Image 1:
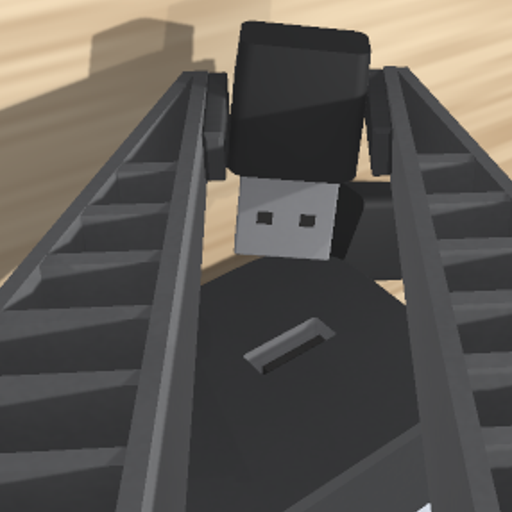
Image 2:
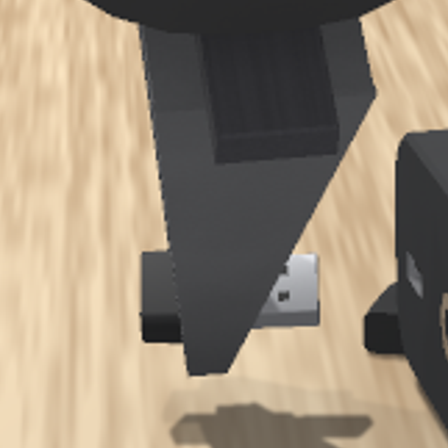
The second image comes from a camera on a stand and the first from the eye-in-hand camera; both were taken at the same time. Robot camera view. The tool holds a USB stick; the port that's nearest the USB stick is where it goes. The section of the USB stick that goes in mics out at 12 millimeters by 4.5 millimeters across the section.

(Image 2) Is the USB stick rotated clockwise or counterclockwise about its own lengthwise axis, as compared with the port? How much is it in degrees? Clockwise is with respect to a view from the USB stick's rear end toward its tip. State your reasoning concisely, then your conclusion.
Across its tip, its midline runs from (318, 260) to (319, 318)
Matched to the port, that would run from (319, 278) to (318, 300)
So it's rolled about 36° clockwise
Answer: Clockwise, 36°
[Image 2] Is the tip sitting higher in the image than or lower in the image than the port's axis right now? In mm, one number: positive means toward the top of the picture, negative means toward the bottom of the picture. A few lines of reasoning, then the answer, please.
Tip at (318, 289), port at (414, 275)
Gap along the axis ≈ 15.9 mm
Pushed straight in, it lands at (414, 281)
Its miss has a component of 6.3 px toward the bottom of the picture
Scale that way ≈ 6.01 px/mm
Offset = 6.3 / 6.01 = 1.0 mm
Answer: -1.0
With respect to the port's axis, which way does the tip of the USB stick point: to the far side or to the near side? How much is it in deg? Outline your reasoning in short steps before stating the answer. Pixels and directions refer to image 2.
If it were straight, the USB stick would be seen about 82° from end-on
It's seen about 91° from end-on
Its rear end leans 91 - 82 = 9° to the far side, so its tip points to the near side
Answer: Near side, 9°
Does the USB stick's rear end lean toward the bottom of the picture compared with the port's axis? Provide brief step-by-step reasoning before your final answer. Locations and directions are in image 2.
Tip at (318, 289)
20 mm back along its center line: (197, 295)
If it were straight, that would be at (198, 299)
The difference has a component of 4.4 px toward the top of the picture
At about 5.98 px/mm, that's 4.4 / 5.98 = 0.7 mm
Its rear end leans asin(0.7 / 20) = 2° that way, so its tip points toward the bottom of the picture
Answer: No
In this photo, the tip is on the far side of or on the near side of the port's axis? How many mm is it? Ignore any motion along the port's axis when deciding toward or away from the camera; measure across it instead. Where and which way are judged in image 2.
Far side, 0.3 mm
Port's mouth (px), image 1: (290, 344)
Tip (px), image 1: (281, 248)
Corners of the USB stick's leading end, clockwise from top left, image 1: (234, 236), (327, 242), (328, 261), (233, 255)
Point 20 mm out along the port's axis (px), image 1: (285, 227)
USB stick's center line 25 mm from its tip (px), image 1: (302, 69)
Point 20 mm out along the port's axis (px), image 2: (293, 285)
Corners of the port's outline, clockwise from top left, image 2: (407, 250), (421, 272), (422, 299), (407, 277)
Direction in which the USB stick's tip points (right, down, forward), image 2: [0.98, -0.03, -0.20]
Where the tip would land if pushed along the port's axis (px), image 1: (285, 340)
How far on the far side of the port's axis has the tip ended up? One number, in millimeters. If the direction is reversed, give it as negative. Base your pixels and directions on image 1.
0.9
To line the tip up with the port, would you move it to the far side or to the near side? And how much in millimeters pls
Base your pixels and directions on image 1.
Near side, 0.9 mm
